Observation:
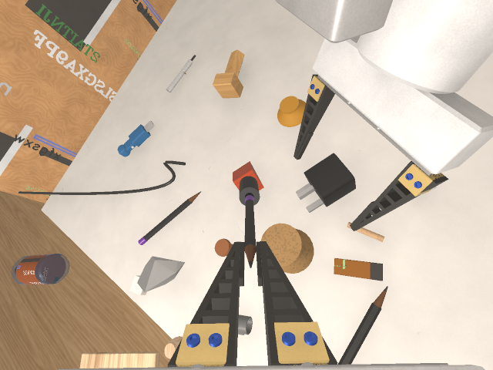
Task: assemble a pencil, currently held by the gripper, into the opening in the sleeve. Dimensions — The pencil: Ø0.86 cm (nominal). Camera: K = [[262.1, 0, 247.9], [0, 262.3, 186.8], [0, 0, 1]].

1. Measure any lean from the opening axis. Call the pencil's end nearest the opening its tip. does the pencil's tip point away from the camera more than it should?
yes
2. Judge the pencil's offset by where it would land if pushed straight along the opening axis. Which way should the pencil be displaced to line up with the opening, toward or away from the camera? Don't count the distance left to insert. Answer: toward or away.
away
